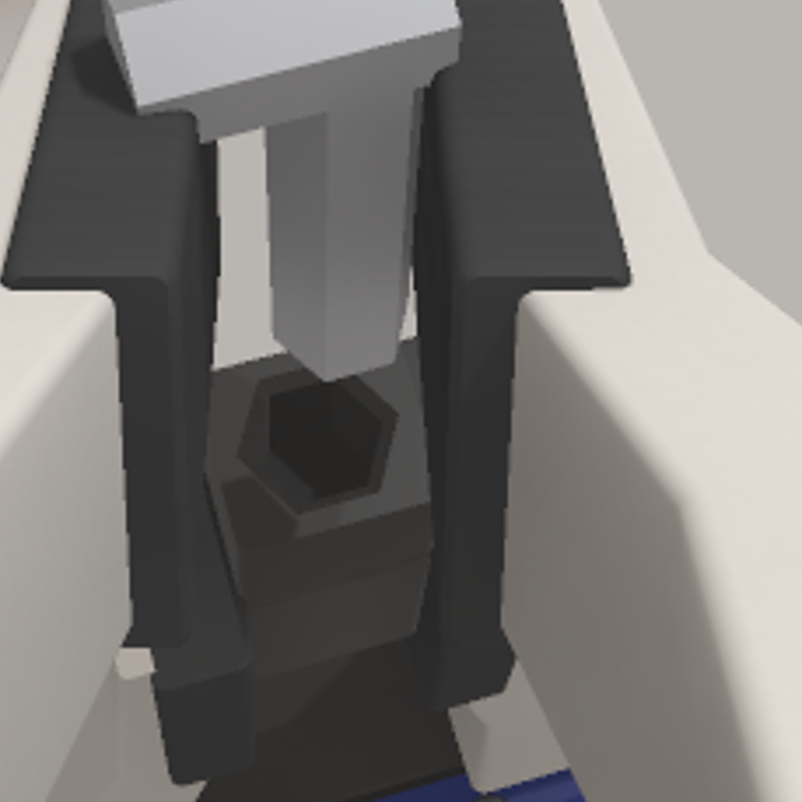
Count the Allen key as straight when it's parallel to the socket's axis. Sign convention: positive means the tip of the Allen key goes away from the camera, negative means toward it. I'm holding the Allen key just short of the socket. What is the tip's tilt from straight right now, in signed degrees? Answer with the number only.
-3.3
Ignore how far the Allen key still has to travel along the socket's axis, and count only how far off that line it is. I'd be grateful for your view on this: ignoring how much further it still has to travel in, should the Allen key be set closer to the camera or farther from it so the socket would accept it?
closer
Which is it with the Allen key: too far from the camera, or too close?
Too far from the camera, 1.1 mm.
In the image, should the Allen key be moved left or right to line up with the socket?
Left
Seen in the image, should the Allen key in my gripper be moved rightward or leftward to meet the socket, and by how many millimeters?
Leftward, 1.1 mm
